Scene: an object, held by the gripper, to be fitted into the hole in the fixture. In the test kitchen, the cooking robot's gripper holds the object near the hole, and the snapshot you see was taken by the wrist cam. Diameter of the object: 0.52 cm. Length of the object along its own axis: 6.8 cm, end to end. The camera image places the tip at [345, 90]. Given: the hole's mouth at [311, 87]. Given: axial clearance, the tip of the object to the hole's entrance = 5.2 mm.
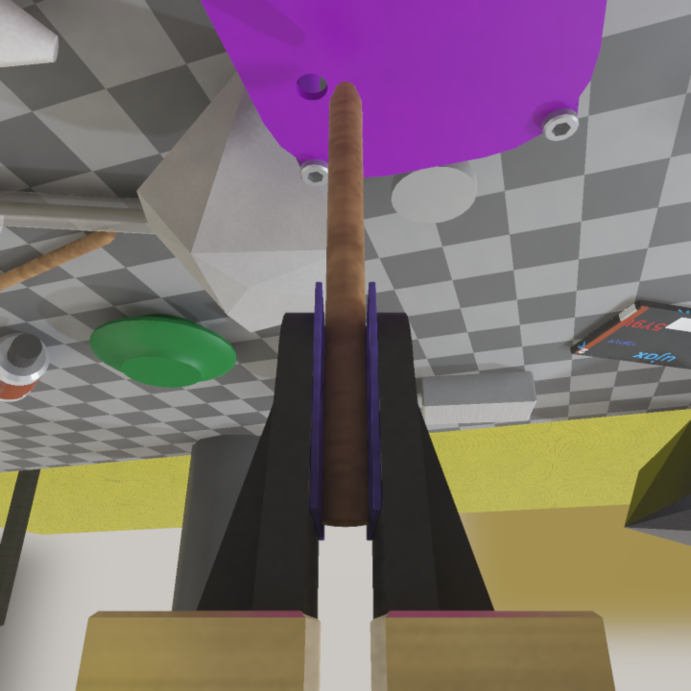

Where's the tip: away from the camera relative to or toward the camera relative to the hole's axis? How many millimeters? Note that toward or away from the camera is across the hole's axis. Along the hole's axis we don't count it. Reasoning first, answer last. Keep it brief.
Tip at [345, 90], hole at [311, 87]
Gap along the axis ≈ 5.2 mm
Pushed straight in, it lands at [345, 68]
Its miss has a component of 20.5 px toward the camera
Scale that way ≈ 5.07 px/mm
Offset = 20.5 / 5.07 = 4.0 mm
Final answer: toward, 4.0 mm

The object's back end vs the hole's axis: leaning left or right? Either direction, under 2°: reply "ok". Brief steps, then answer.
Tip at [345, 90]
50 mm back along its center line: [345, 374]
If it were straight, that would be at [344, 375]
The difference has a component of 0.9 px right
At about 8.09 px/mm, that's 0.9 / 8.09 = 0.1 mm
Its back end leans asin(0.1 / 50) = 0° that way
Final answer: ok

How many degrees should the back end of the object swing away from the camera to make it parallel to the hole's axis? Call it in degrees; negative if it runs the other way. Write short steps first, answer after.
If it were straight, the object would be seen about 40° from end-on
It's seen about 40° from end-on
Its back end leans 40 - 40 = 0°
Final answer: 0
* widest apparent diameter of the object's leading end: 21 px
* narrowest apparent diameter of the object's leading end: 17 px
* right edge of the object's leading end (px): [355, 90]
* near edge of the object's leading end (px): [345, 81]
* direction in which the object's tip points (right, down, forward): [0.00, -0.90, 0.44]
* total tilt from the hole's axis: 0°
